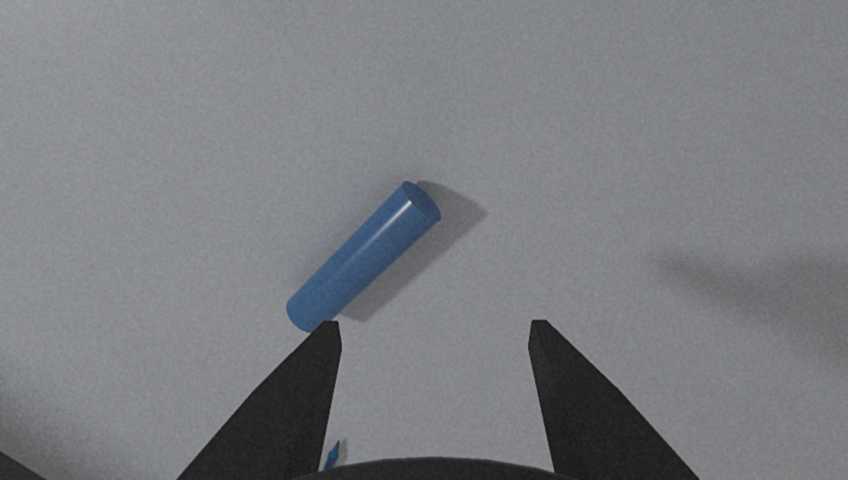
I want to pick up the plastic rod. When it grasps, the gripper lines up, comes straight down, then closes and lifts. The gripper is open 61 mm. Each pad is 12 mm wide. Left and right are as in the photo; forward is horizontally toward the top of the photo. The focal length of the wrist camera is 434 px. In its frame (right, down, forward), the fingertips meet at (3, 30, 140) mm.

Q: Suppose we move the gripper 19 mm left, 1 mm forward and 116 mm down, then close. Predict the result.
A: A finger catches its edge, and pushes it aside.
